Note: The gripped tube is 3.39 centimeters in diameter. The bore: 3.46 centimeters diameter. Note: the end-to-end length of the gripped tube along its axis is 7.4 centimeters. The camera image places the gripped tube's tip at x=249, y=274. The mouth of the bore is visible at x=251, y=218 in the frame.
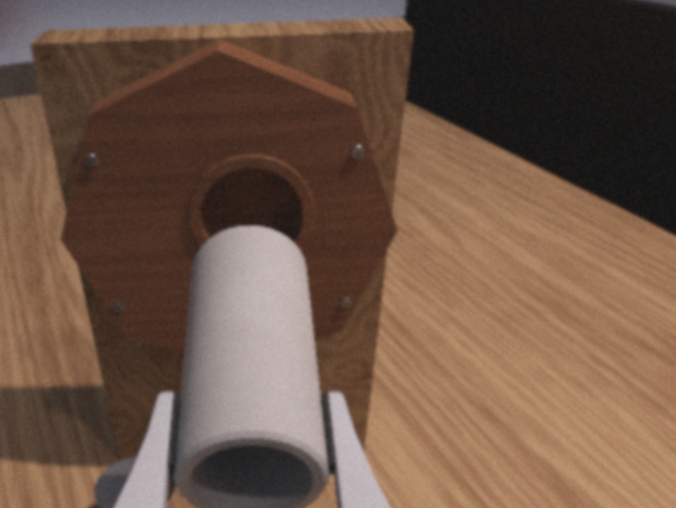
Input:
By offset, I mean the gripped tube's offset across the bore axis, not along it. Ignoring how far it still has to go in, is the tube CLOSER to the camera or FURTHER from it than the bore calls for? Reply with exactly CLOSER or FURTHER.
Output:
FURTHER
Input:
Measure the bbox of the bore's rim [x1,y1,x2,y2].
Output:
[200, 167, 303, 263]
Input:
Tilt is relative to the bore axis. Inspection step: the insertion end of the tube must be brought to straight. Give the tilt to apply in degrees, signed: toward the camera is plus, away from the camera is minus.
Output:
-7.4°
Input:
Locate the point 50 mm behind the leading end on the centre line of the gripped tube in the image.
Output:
x=250, y=400
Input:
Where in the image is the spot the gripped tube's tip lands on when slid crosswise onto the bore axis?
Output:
x=251, y=268
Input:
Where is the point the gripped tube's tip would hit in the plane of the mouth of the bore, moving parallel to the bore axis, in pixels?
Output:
x=249, y=224
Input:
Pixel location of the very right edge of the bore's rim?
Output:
x=303, y=218
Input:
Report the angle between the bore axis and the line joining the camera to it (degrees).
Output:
25.1 degrees
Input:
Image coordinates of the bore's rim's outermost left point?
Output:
x=200, y=218
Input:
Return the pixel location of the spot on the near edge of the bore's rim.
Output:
x=251, y=167
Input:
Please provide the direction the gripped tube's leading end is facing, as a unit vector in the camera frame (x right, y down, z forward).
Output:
[0.00, -0.72, 0.69]
